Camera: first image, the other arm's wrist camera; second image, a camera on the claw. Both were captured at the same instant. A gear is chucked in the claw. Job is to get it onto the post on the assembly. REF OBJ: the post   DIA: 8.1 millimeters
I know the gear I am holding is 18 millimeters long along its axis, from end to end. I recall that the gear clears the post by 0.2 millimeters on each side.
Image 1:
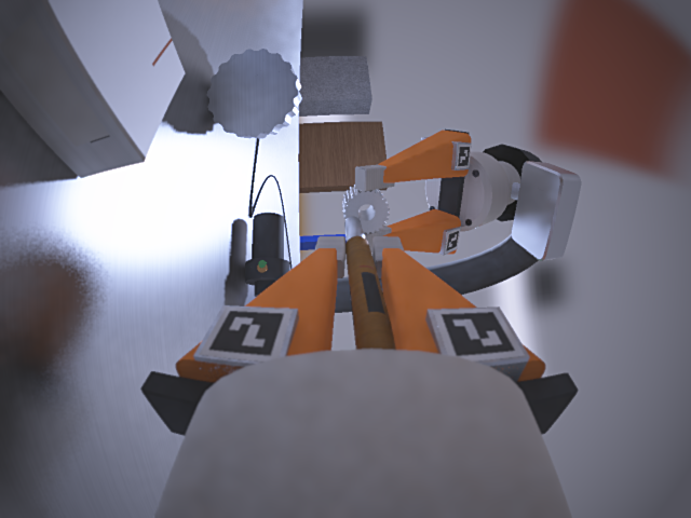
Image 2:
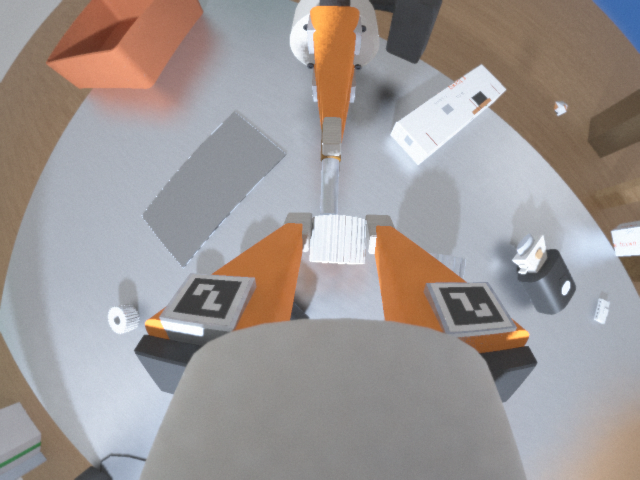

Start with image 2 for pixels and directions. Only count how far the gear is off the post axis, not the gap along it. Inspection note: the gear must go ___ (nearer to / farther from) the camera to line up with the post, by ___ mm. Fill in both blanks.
Farther from, 7.3 mm
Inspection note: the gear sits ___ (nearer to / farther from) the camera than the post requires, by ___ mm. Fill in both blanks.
Nearer to, 7.3 mm
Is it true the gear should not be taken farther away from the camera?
No
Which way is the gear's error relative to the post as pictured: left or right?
Right
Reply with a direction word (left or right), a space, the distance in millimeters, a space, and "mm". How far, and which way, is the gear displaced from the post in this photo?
right 4.8 mm
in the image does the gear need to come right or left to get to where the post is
left
